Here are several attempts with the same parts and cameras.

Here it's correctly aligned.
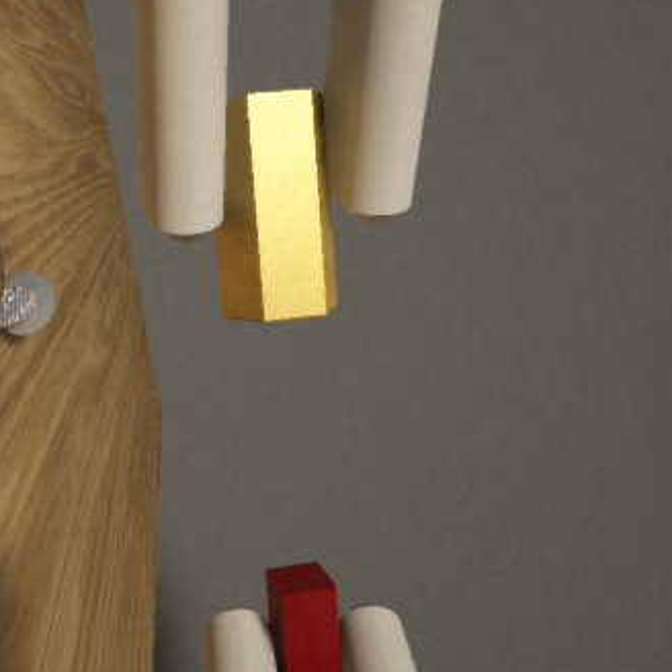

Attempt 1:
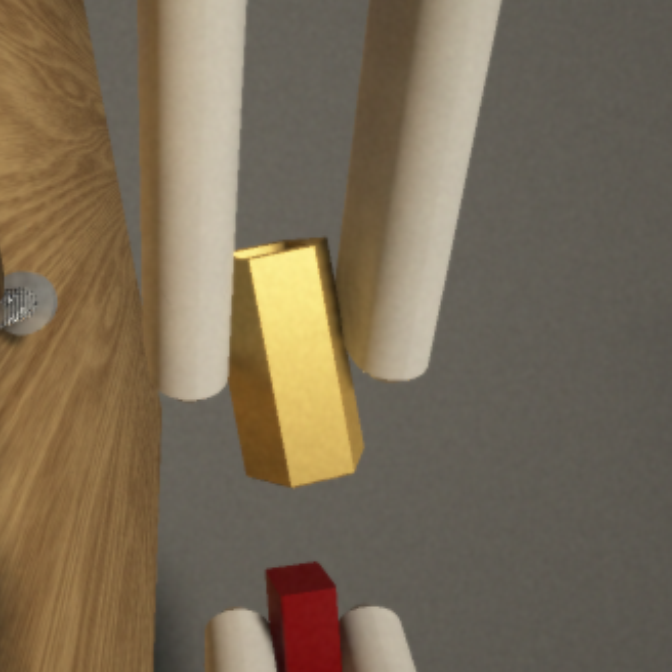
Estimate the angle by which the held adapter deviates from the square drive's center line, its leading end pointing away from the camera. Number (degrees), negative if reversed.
1
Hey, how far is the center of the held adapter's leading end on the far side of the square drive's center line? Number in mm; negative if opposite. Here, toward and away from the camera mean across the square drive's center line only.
-4
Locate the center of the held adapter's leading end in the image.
(306, 463)
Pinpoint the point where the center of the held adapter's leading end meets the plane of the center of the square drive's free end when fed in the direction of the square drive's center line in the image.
(315, 597)

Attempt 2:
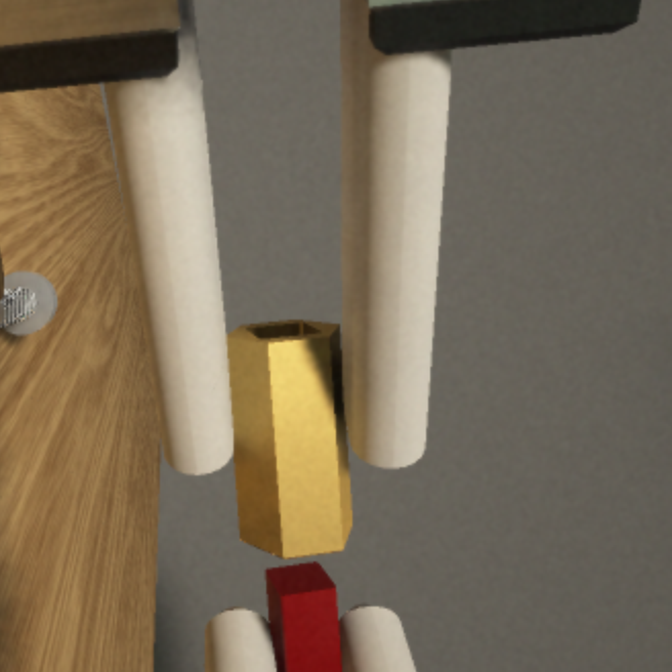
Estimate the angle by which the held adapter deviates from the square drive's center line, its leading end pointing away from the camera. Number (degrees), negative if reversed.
0
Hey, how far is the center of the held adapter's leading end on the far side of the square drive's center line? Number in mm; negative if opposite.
0
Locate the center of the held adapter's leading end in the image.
(297, 534)
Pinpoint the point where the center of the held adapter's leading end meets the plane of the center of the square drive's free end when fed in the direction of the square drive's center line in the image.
(300, 578)

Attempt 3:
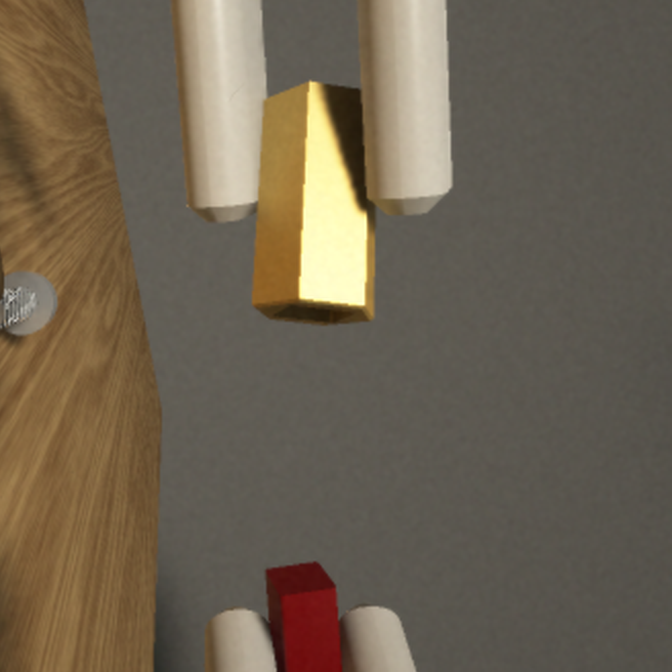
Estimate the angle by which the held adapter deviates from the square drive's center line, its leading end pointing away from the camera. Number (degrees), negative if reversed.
-21
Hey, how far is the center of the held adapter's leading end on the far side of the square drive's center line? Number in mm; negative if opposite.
-4
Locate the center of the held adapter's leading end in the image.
(312, 314)
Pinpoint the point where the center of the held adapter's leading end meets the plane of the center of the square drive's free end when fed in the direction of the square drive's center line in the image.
(332, 597)
